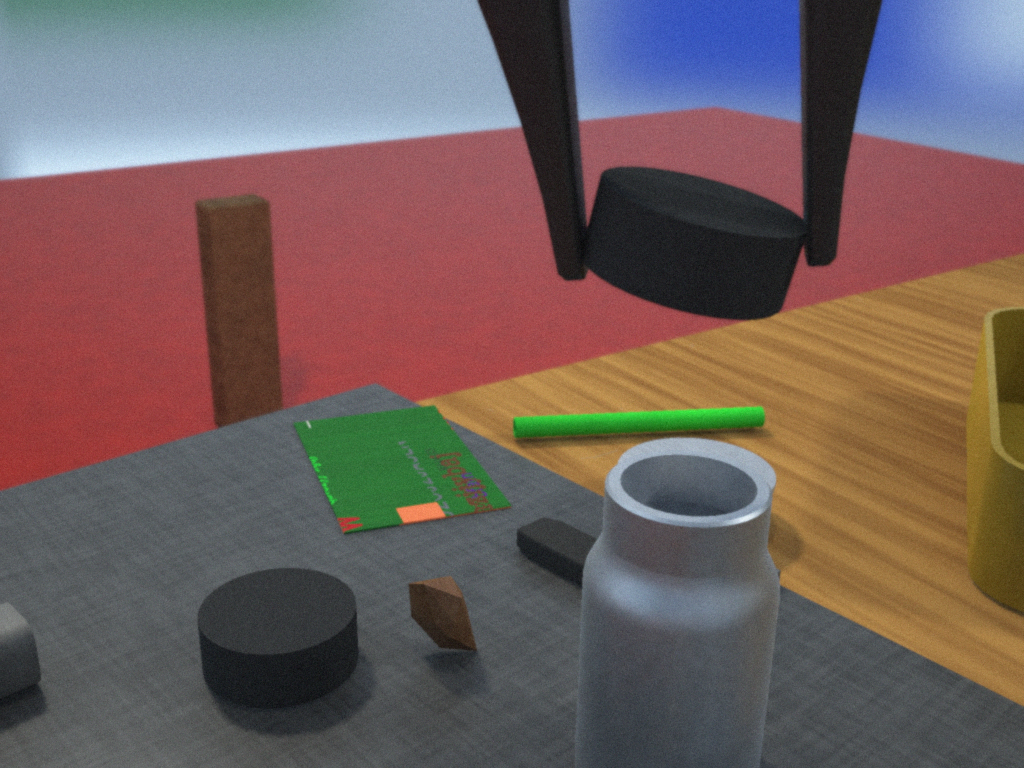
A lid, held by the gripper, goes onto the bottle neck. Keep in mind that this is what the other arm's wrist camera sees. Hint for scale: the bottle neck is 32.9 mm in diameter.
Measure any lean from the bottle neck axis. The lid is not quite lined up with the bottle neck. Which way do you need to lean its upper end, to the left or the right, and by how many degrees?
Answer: To the left, 12°
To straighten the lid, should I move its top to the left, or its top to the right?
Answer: Top to the left
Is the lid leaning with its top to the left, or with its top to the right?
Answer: Top to the right
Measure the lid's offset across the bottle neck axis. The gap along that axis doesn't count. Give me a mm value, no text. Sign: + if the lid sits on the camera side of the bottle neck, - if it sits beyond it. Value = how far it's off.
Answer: -0.8
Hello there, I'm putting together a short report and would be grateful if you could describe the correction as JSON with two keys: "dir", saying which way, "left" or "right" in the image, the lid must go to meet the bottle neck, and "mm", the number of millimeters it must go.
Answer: {"dir": "right", "mm": 4.4}
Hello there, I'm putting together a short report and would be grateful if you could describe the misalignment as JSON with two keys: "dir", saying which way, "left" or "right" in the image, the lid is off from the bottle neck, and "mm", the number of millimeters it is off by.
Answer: {"dir": "left", "mm": 4.4}
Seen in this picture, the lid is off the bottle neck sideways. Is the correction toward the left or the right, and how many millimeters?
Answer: Toward the right, 4.4 mm
